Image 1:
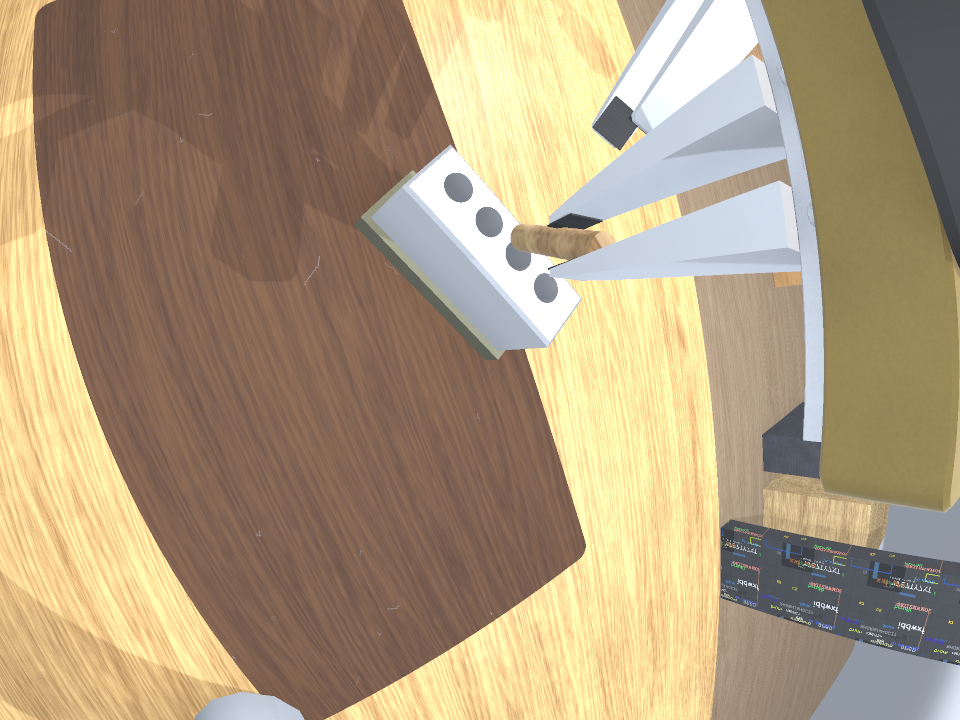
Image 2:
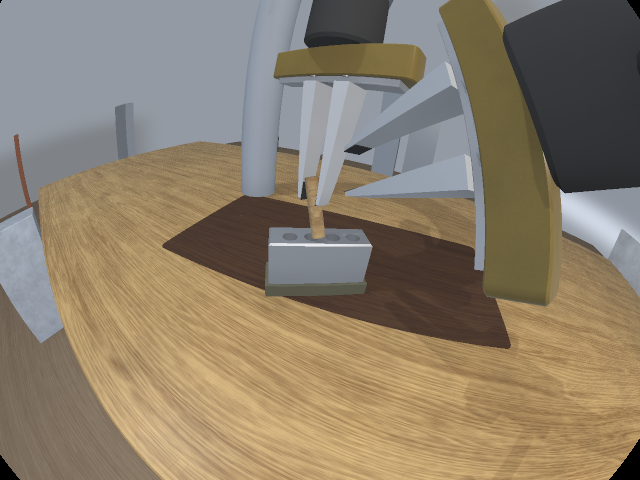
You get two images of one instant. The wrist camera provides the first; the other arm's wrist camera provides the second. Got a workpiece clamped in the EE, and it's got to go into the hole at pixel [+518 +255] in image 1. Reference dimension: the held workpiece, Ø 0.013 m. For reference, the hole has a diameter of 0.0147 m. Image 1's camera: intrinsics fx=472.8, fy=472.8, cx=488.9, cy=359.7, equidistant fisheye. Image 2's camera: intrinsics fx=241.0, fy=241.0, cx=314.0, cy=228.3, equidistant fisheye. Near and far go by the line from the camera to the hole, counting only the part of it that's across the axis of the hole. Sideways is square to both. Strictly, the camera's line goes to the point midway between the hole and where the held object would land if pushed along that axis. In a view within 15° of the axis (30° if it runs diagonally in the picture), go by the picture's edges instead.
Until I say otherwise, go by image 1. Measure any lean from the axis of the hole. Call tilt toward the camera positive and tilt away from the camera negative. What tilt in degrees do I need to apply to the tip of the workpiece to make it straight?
+9°
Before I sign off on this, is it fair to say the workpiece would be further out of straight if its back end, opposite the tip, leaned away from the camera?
No
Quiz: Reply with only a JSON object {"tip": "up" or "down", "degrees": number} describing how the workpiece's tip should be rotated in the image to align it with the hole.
{"tip": "down", "degrees": 15}
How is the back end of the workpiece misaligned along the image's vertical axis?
Tilted down
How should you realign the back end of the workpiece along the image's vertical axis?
Tilt it up
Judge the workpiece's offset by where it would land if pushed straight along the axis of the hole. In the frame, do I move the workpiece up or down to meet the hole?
down
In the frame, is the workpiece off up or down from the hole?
up
